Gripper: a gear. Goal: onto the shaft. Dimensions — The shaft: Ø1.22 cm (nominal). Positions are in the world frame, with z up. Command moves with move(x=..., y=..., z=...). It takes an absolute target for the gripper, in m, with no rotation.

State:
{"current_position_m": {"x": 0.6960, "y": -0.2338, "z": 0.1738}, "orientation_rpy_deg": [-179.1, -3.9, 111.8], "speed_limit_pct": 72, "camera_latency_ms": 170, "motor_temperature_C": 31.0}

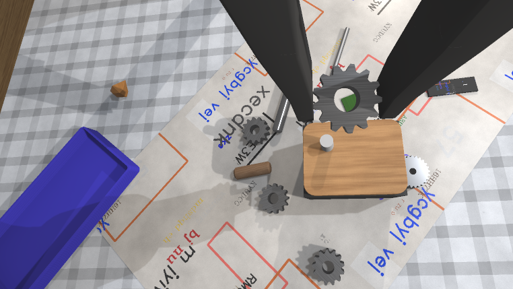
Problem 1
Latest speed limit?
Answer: 72%
